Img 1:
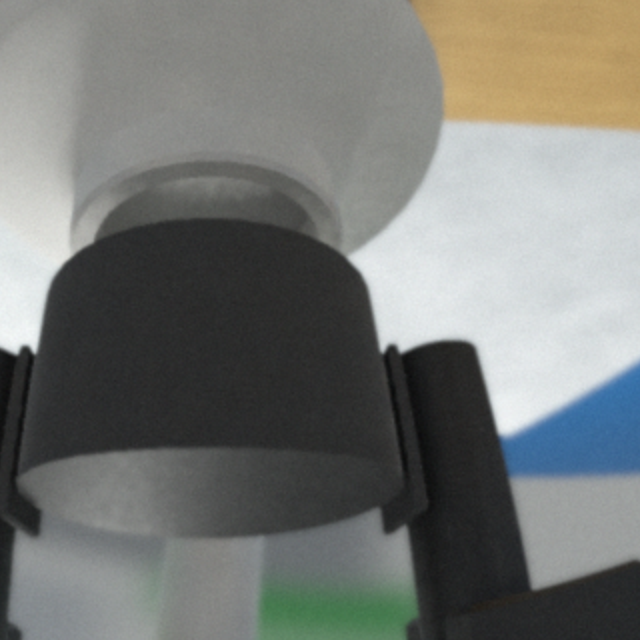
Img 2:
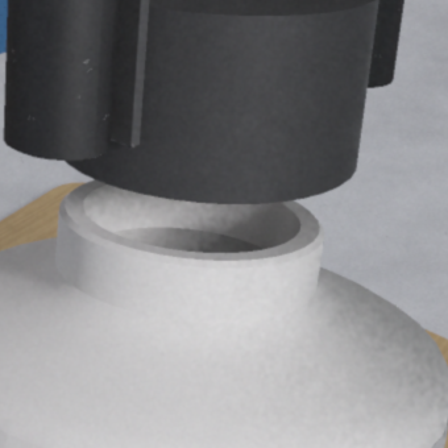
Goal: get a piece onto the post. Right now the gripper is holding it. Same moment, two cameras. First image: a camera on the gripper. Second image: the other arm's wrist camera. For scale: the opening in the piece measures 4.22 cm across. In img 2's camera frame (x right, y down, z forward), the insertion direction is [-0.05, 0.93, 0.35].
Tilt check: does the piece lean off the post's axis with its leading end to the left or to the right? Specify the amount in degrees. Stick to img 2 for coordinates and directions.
1° right

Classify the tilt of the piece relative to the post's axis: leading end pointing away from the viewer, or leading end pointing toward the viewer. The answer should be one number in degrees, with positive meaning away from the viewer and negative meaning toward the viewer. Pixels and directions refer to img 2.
1

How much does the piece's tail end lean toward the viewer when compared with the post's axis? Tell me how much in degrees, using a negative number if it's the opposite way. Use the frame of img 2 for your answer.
1

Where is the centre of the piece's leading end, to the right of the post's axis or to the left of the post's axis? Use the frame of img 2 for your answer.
Right

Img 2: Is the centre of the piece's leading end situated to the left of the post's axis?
No

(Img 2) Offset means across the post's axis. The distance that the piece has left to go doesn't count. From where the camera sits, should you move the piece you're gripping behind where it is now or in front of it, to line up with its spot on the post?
Behind

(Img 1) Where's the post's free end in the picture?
(206, 257)

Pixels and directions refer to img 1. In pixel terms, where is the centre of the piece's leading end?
(208, 322)

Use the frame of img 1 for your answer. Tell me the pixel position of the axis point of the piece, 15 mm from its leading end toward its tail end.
(209, 421)

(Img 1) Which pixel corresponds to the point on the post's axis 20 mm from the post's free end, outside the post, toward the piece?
(212, 379)

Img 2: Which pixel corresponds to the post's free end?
(191, 212)

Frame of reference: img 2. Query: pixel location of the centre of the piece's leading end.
(204, 151)

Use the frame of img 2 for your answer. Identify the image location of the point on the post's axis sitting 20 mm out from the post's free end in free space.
(204, 88)

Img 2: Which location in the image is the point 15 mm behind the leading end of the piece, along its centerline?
(212, 55)

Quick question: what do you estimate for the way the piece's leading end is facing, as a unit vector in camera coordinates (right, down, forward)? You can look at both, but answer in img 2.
[-0.03, 0.93, 0.37]

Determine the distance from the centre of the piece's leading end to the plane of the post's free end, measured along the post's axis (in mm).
10.4

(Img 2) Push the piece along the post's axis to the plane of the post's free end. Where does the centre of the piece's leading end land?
(196, 215)

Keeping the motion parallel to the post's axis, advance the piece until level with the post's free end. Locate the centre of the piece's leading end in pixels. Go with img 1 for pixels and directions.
(205, 262)

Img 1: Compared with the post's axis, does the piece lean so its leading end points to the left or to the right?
Right

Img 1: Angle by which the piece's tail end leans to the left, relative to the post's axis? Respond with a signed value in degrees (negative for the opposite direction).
2
